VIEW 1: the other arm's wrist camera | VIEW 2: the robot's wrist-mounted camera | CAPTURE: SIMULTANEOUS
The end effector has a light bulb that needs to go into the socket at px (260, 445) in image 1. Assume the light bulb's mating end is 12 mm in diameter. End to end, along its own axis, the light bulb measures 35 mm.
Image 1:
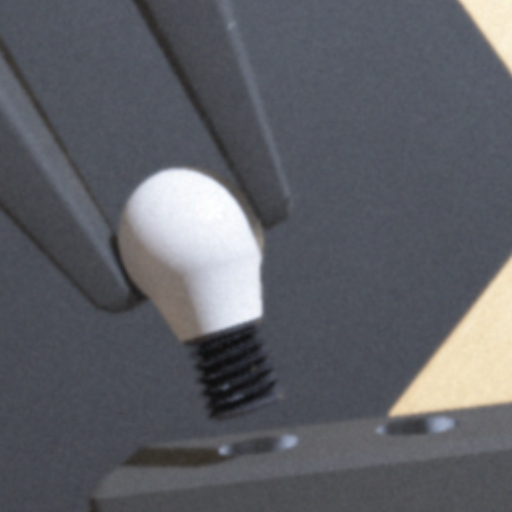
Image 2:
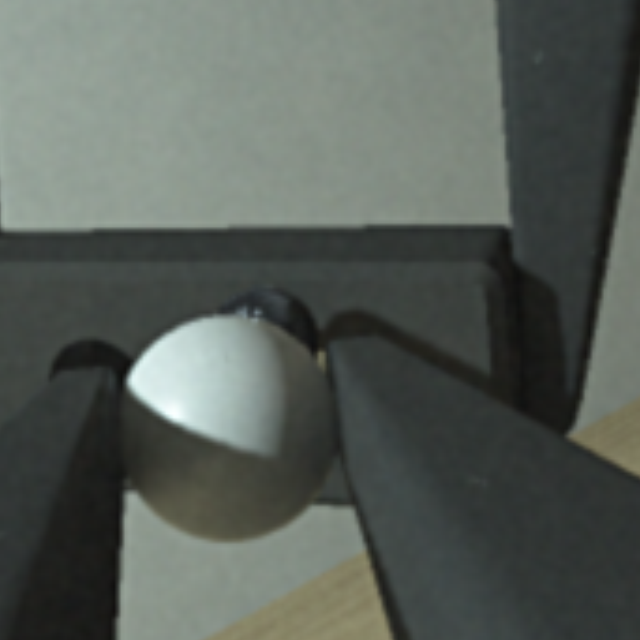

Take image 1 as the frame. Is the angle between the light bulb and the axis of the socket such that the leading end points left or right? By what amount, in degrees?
11 degrees right
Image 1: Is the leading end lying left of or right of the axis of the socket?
left
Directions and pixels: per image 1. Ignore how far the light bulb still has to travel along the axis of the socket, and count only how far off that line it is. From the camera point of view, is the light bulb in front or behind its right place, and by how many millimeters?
In front, 10 mm
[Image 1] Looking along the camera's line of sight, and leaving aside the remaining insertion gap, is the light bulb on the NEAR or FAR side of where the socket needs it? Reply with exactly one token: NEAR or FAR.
NEAR
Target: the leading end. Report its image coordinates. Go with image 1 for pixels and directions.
(247, 407)
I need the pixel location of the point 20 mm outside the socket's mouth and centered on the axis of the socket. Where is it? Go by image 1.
(243, 320)
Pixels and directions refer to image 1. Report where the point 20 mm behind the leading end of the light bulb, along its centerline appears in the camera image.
(203, 273)
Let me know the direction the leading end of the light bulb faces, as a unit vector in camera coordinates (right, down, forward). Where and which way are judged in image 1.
[0.30, 0.94, 0.14]
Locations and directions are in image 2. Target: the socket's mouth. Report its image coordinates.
(297, 397)
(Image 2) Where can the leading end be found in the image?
(266, 337)
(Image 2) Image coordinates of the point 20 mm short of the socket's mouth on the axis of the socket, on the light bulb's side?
(239, 476)
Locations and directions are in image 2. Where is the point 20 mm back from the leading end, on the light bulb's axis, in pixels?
(236, 407)
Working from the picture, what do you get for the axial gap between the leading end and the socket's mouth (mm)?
8
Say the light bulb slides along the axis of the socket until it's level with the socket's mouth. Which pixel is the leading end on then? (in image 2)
(288, 312)
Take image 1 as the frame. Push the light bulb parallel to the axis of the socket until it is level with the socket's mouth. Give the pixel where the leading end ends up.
(254, 459)
